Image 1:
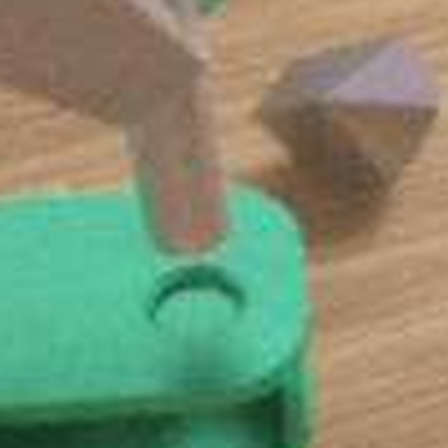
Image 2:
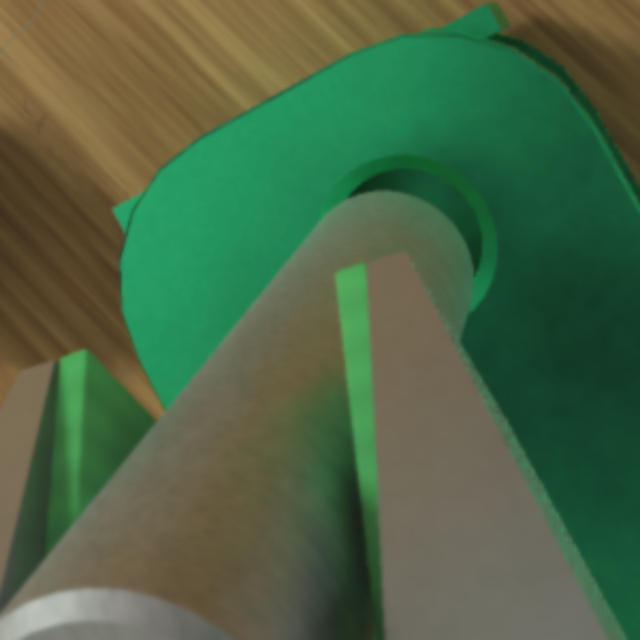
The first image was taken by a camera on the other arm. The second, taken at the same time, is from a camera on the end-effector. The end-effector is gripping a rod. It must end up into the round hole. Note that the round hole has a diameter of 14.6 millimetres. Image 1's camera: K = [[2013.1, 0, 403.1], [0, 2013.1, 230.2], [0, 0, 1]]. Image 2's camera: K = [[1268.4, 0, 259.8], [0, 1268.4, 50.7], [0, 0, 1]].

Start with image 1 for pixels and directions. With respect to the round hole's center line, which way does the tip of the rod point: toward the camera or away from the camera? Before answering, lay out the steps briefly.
If it were straight, the rod would be seen about 48° from end-on
It's seen about 51° from end-on
Its back end leans 51 - 48 = 3° away from the camera, so its tip points toward the camera
So: Toward
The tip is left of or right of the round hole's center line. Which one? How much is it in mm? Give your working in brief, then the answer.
Tip at (190, 233), round hole at (195, 300)
Gap along the axis ≈ 16.2 mm
Pushed straight in, it lands at (197, 304)
Its miss has a component of 1.8 px right
Scale that way ≈ 5.95 px/mm
Offset = 1.8 / 5.95 = 0.3 mm
So: Right, 0.3 mm
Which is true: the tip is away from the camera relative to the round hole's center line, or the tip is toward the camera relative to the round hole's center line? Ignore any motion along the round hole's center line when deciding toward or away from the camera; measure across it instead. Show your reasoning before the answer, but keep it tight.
Image 1: tip at (190, 233), round hole at (195, 300)
Image 2: tip at (388, 272), round hole at (405, 245)
Let g be the gap along the axis, d the offset away from image 1's camera, and s the offset to the right in image 1
s ≈ 0.3 mm
In image 1 it looks 10.9 mm out along the axis: 0.72 g + 0.69 d = 10.9
In image 2 it looks 2.6 mm out along the axis: 0.23 g + 0.89 d - 0.4 s = 2.6
Solving: g = 16.2 mm, d = -1.1 mm
So: Toward
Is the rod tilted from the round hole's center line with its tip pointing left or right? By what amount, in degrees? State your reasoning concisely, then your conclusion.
Tip at (190, 233)
20 mm back along its center line: (172, 136)
If it were straight, that would be at (180, 138)
The difference has a component of 8.1 px left
At about 6.41 px/mm, that's 8.1 / 6.41 = 1.3 mm
Its back end leans asin(1.3 / 20) = 4° that way, so its tip points right
So: Right, 4°
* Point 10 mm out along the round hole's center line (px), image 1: (190, 256)
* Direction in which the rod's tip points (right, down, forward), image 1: [0.07, 0.76, 0.64]
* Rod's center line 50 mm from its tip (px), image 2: (229, 579)
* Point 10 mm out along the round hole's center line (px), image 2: (390, 266)
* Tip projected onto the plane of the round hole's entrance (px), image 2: (413, 237)
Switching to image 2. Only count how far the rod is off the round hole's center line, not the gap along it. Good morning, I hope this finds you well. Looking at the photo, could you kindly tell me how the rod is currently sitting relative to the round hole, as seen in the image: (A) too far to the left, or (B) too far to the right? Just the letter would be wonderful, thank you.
B
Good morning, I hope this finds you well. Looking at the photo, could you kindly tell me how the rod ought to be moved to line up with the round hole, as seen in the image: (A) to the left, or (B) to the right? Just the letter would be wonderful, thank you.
A
